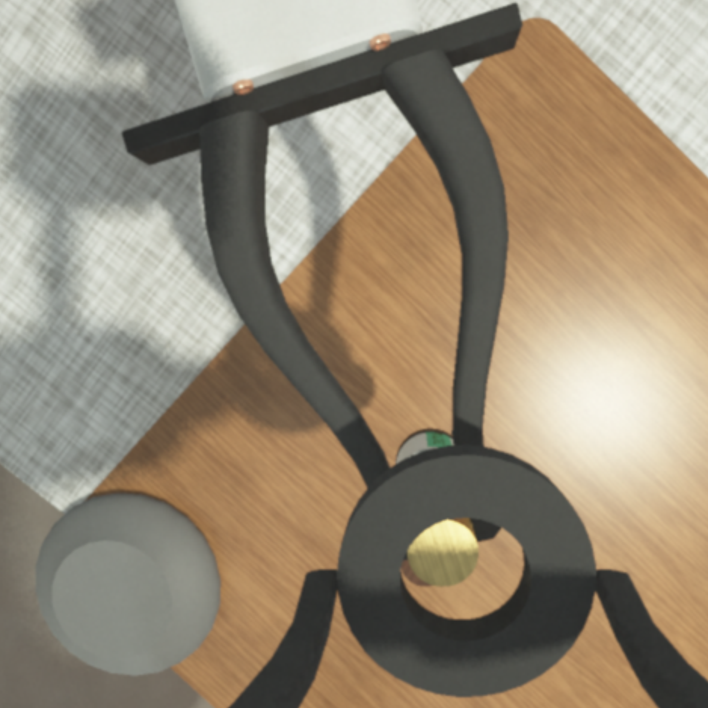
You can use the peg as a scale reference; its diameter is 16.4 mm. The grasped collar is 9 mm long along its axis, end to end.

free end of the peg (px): [442, 553]
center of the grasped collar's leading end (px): [461, 562]
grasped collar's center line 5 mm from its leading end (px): [463, 571]
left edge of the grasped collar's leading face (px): [343, 579]
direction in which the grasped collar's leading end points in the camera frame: [0.05, -0.17, 0.98]
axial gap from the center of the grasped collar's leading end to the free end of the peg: 0.7 mm
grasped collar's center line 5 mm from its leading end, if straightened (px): [463, 571]
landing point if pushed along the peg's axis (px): [461, 561]

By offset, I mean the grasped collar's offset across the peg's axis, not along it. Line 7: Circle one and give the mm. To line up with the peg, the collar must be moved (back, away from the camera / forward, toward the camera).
Forward, toward the camera, 2.4 mm

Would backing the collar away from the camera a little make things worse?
Yes
